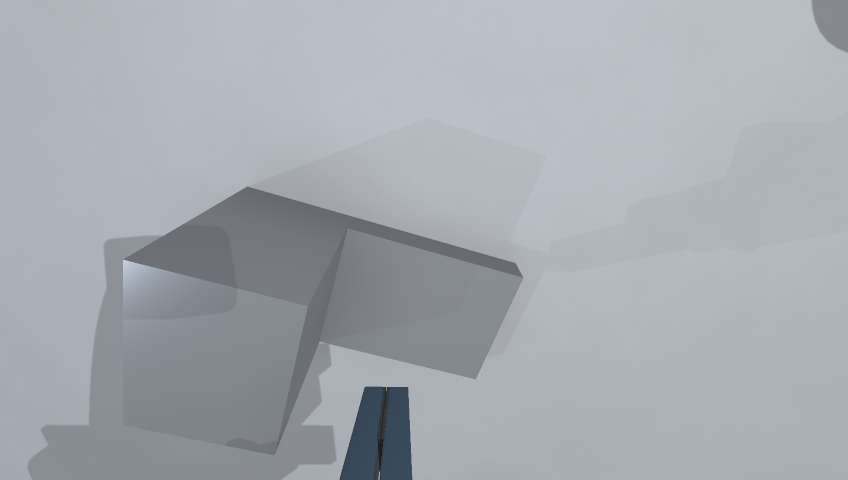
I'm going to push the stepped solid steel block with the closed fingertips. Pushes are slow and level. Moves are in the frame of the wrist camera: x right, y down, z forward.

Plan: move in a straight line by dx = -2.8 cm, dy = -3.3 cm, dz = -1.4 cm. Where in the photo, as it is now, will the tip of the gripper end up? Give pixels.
[280, 304]

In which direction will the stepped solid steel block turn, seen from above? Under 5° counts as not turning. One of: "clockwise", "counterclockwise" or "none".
counterclockwise
